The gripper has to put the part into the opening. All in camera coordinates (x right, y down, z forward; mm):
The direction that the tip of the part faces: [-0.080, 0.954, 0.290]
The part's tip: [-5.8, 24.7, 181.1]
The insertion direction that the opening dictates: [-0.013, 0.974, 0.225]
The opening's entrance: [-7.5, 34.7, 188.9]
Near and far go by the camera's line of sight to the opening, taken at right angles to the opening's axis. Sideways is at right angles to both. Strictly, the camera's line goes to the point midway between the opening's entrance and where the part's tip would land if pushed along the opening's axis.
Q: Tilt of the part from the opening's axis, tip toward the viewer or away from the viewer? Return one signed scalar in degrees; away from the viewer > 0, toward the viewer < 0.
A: +4

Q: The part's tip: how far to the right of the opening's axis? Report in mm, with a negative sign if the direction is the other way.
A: +1.3

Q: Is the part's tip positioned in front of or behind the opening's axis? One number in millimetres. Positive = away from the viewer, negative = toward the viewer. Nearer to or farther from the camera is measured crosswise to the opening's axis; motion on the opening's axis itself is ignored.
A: -5.4

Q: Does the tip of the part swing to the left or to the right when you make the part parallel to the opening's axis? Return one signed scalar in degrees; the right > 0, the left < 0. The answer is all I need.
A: +4
